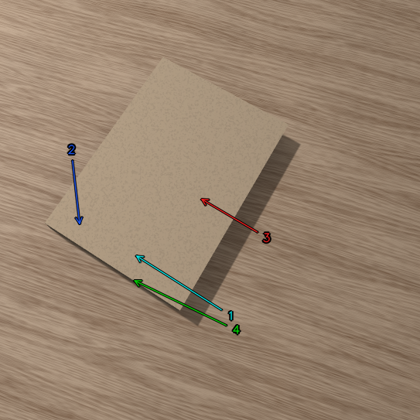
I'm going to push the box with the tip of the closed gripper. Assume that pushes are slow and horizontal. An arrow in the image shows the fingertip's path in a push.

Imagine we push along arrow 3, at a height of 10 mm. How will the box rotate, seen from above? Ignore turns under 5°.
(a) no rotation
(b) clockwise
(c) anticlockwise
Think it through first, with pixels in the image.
The push goes from (257, 232) to (201, 199).
In the image, it goes mostly left.
The center of mass is at (169, 176).
The push's line passes through the center of mass.
Pushing left, through the center of mass, slides it with almost no turn.
Answer: a
